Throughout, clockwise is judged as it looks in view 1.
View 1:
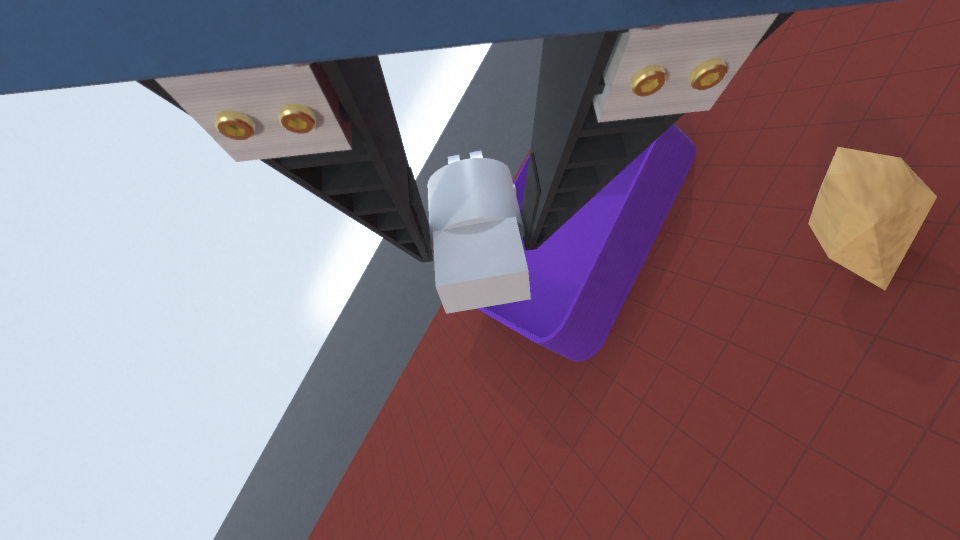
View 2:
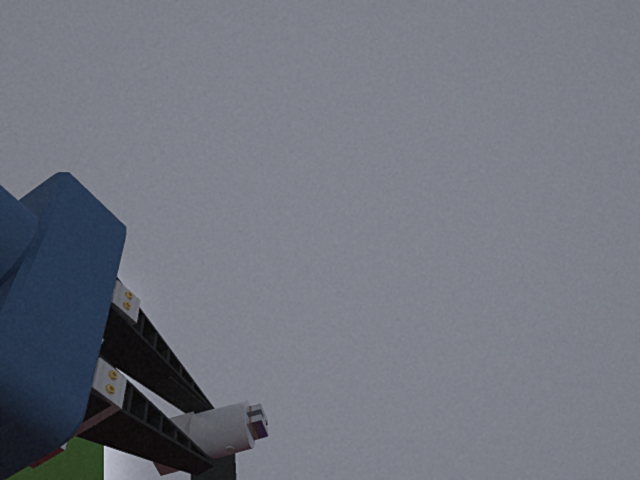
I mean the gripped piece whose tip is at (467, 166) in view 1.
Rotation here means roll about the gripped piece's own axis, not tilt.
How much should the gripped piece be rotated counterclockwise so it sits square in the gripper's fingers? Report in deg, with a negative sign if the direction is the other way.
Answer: -5
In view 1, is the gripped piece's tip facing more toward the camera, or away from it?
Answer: Away
